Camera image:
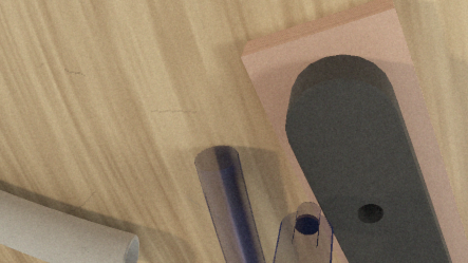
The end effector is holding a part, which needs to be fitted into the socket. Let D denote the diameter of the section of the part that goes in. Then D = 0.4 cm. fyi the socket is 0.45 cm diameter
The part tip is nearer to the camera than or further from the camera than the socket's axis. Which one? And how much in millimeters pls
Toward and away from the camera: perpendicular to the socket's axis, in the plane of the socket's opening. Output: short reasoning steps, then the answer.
Tip at (309, 210), socket at (370, 213)
Gap along the axis ≈ 0.2 mm
Pushed straight in, it lands at (309, 209)
Its miss has a component of 4.2 px nearer to the camera
Scale that way ≈ 4.32 px/mm
Offset = 4.2 / 4.32 = 1.0 mm
Answer: 1.0 mm nearer

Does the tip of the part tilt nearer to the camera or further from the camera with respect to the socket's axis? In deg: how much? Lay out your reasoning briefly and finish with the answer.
If it were straight, the part would be seen about 42° from end-on
It's seen about 41° from end-on
Its back end leans 42 - 41 = 1° nearer to the camera, so its tip points further from the camera
Answer: 1 deg further
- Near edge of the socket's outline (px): (370, 203)
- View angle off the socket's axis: 42 deg
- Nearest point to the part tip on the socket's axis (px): (370, 214)
